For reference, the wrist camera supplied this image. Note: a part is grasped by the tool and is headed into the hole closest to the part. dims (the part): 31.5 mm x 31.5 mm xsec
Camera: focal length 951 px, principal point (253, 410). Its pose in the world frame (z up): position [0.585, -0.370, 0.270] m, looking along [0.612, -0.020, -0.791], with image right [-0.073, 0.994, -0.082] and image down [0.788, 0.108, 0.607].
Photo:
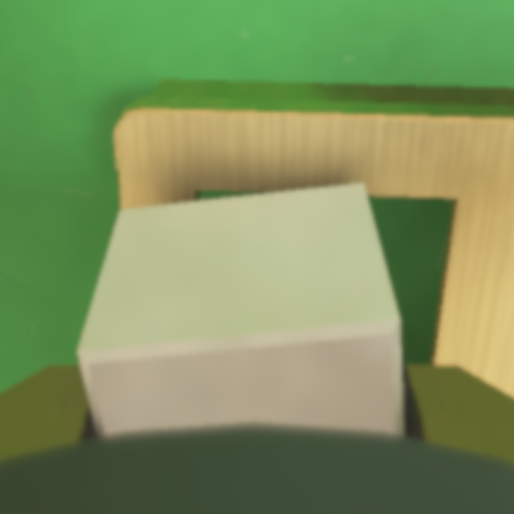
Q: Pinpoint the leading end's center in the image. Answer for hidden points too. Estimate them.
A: (254, 302)

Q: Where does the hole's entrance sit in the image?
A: (319, 306)

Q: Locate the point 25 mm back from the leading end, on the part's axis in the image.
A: (254, 401)

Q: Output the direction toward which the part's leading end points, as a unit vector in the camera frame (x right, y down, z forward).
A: [0.00, -0.56, 0.83]

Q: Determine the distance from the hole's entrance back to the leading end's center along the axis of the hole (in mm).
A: 6.5 mm

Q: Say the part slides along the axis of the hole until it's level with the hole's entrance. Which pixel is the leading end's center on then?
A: (258, 278)

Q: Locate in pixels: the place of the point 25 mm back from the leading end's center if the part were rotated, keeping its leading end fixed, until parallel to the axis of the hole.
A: (237, 411)

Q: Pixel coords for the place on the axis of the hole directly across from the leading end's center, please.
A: (318, 330)

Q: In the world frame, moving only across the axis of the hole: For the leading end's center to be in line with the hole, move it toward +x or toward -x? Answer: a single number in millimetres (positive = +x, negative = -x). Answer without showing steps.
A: 3.6

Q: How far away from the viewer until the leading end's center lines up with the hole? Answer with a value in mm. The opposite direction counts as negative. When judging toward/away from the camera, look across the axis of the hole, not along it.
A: 3.6

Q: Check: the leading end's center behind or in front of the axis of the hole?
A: in front

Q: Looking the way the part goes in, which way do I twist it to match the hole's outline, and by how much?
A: Clockwise, 7°

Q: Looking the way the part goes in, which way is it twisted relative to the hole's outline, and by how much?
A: Counterclockwise, 7°

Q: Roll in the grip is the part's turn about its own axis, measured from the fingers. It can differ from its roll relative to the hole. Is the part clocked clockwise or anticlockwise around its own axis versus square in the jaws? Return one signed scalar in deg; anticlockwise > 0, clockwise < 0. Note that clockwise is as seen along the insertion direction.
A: 7

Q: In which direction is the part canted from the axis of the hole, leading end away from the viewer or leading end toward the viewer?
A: away

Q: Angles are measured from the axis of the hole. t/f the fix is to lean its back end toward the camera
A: false

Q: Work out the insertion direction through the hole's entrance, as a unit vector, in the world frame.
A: [0.00, 0.00, -1.00]

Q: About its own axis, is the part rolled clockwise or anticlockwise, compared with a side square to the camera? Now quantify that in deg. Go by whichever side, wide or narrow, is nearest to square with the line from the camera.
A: anticlockwise, 6°

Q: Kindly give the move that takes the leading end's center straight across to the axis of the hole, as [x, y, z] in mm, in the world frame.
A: [3.6, 9.3, 0.0]

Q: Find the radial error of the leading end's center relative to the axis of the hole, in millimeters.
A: 9.9 mm
